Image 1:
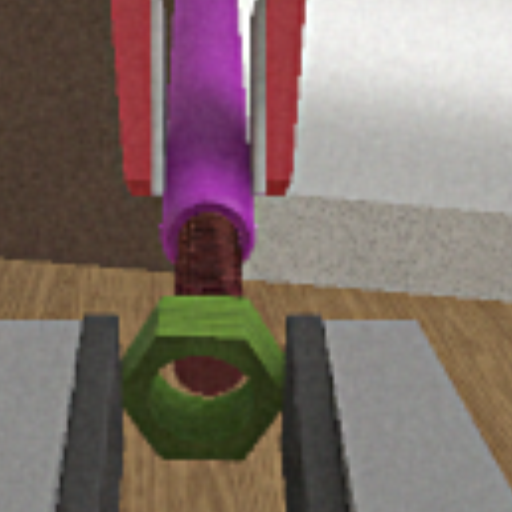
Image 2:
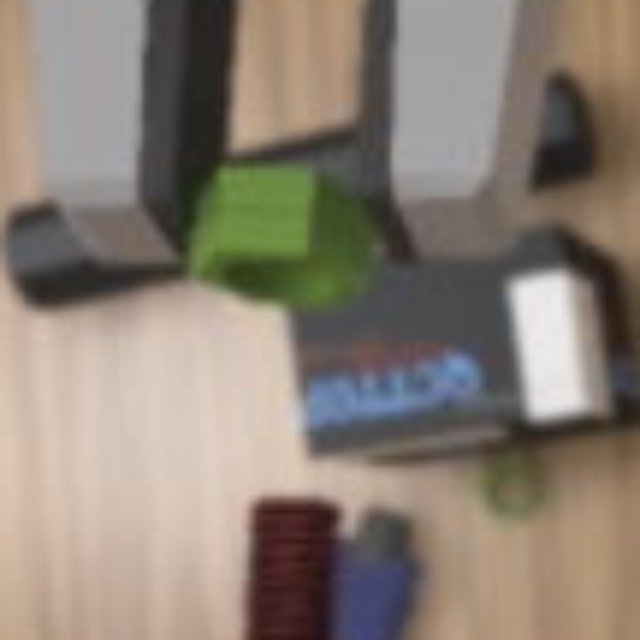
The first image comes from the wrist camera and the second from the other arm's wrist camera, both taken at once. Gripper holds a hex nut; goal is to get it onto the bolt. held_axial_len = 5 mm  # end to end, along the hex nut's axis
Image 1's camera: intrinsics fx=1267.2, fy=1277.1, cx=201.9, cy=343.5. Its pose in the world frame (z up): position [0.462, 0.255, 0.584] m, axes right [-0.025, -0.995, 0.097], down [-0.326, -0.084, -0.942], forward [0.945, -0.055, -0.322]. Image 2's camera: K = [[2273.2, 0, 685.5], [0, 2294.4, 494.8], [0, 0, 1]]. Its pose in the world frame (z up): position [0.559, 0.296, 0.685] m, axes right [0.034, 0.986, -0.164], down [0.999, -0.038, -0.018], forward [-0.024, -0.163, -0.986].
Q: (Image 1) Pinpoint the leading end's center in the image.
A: (205, 355)

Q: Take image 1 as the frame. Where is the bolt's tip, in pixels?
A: (209, 366)

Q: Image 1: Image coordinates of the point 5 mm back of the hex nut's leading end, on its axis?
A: (201, 399)

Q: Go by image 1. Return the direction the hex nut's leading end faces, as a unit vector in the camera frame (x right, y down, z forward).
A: [0.05, -0.55, 0.84]

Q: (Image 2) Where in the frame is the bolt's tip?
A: (296, 506)

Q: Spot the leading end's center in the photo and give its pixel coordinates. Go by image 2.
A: (279, 280)

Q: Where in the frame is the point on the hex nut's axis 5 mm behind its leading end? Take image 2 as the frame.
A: (287, 202)

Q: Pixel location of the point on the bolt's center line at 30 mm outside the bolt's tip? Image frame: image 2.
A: (320, 60)

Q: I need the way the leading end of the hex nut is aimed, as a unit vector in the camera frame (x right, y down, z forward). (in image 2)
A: [-0.06, 0.96, -0.26]

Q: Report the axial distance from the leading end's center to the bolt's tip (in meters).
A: 0.0115

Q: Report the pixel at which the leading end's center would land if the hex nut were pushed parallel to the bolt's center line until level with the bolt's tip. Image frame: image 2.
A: (268, 467)

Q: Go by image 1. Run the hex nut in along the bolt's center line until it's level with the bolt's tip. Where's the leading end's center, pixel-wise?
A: (204, 269)

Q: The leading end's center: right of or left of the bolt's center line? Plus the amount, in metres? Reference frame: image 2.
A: 0.0018 m left

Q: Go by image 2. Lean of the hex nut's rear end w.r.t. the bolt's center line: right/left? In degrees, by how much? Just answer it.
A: 2.9° right

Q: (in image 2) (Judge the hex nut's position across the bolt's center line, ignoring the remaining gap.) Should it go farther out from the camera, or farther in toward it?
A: Farther out from the camera, 8.5 mm.

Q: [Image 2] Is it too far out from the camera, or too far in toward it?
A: Too far in toward the camera, 8.5 mm.
